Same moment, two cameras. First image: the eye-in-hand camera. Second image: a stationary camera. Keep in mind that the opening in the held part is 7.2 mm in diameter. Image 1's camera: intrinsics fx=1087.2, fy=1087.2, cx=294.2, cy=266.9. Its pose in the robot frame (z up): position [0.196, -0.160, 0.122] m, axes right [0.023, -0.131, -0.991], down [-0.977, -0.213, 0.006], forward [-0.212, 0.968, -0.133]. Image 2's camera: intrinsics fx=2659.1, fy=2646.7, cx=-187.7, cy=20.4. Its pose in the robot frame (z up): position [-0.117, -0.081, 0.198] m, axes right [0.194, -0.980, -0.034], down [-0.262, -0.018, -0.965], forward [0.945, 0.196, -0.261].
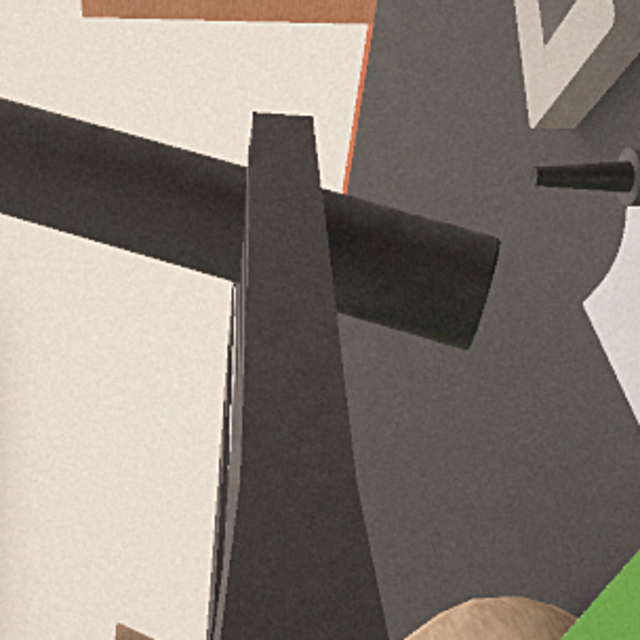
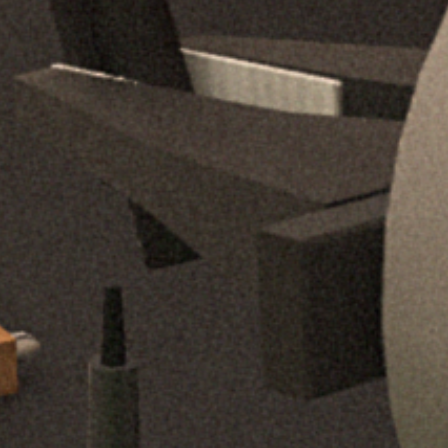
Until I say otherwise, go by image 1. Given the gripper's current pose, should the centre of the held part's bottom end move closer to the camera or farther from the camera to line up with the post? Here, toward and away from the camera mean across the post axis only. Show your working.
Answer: Image 1: leading end at (484, 294), post at (533, 176)
Image 2: leading end at (192, 256), post at (112, 285)
Let g be the gap along the axis, d the offset away from image 1's camera, and s the offset downward in image 1
s ≈ 11.4 mm
In image 1 it looks 4.2 mm out along the axis: 0.94 g + 0.34 d - 0.02 s = 4.2
In image 2 it looks 9.1 mm across the axis (right is positive): -1.0 d + 0.1 s = 9.1
Solving: g = 7.6 mm, d = -8.0 mm
Answer: farther
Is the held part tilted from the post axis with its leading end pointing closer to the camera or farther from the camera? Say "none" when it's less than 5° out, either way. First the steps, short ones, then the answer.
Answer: If it were straight, the held part would be seen about 72° from end-on
It's seen about 86° from end-on
Its rear end leans 86 - 72 = 14° farther from the camera, so its leading end points closer to the camera
Answer: closer
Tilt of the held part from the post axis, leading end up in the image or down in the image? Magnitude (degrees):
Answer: down, 16°
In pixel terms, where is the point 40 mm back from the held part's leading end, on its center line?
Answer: (82, 179)
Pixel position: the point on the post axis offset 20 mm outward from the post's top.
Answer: (338, 175)
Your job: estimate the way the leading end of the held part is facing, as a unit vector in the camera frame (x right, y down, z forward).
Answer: [0.95, 0.28, -0.11]
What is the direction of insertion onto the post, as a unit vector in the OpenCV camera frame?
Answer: [0.99, -0.01, 0.13]
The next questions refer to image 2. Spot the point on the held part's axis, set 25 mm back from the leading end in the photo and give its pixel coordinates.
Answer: (131, 47)
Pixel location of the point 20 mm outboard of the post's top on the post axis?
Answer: (112, 125)
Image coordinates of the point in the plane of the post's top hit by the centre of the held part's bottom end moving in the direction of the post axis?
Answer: (192, 318)
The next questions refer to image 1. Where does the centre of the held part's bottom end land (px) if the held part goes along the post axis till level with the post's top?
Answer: (563, 294)
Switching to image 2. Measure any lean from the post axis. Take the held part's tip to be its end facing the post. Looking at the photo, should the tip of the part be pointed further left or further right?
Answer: It should be pointed further left.
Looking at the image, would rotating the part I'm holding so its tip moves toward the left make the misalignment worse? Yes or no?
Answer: No
